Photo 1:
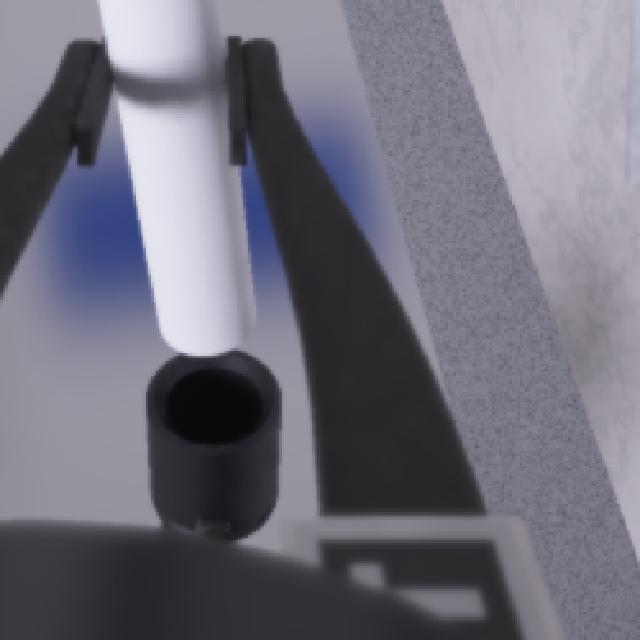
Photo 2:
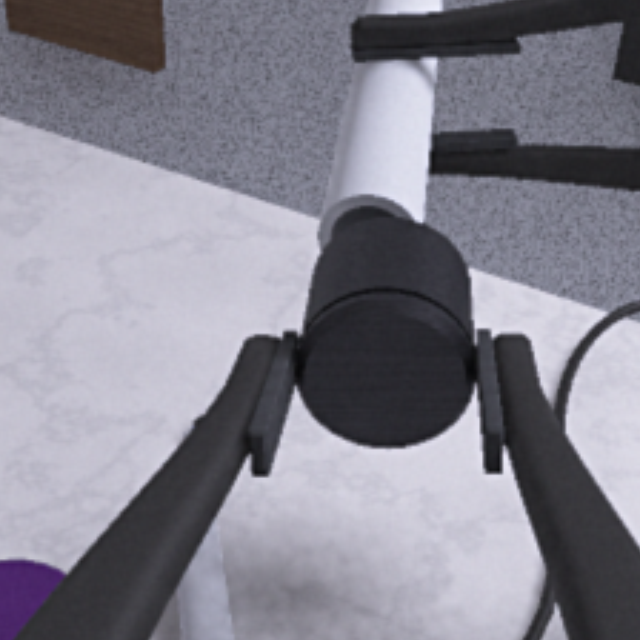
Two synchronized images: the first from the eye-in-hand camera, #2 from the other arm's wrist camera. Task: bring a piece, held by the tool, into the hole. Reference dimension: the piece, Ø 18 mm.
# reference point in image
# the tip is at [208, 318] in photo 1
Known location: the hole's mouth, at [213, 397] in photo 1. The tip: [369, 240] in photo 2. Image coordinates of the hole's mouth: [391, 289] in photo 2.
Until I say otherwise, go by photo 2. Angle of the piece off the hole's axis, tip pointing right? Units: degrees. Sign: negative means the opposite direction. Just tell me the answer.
-2
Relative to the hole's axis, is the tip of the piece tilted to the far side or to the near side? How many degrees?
far side, 6°
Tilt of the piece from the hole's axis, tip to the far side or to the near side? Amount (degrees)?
far side, 6°
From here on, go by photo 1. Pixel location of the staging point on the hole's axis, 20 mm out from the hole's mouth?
[213, 317]
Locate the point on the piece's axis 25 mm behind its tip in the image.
[192, 214]
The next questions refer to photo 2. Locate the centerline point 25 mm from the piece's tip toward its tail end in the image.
[380, 168]
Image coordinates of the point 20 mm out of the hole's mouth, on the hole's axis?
[394, 233]
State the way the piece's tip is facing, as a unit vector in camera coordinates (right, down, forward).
[-0.03, 0.63, -0.77]
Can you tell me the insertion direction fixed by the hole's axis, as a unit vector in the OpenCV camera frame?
[0.00, 0.55, -0.83]
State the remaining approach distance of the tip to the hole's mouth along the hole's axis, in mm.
15.8 mm
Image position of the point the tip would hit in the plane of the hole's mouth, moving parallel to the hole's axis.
[364, 284]
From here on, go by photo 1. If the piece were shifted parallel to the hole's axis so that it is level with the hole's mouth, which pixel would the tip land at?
[208, 379]
